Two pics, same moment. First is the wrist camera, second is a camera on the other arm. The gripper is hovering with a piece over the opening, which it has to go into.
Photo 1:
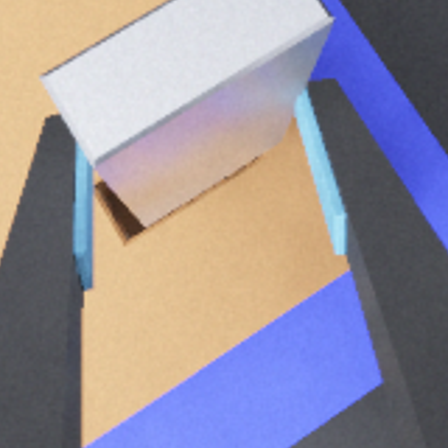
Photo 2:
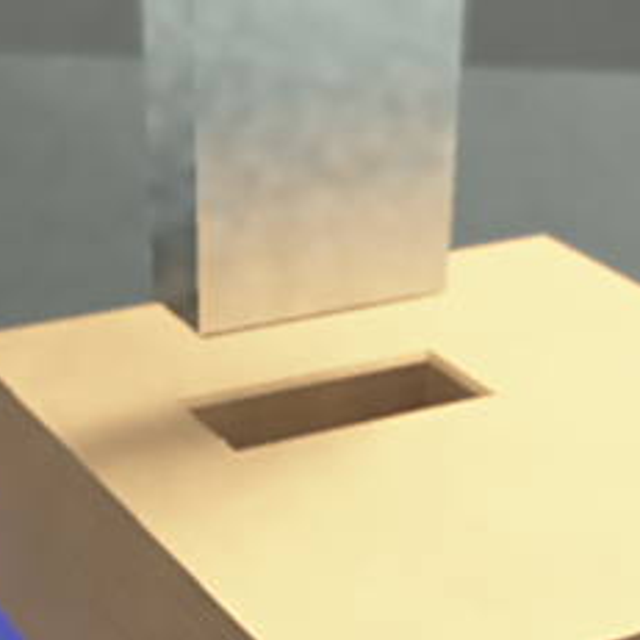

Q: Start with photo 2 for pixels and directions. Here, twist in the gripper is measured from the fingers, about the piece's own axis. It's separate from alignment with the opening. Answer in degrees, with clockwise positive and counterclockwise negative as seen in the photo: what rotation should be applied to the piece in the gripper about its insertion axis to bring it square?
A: +24°

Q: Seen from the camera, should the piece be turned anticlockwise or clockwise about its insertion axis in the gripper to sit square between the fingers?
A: Clockwise

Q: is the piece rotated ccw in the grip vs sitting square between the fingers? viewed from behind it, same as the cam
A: yes

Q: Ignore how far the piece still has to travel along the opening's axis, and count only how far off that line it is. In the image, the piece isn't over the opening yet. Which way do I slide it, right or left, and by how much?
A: Right, 4.2 mm

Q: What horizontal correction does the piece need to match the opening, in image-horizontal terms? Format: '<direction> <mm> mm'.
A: right 4.2 mm
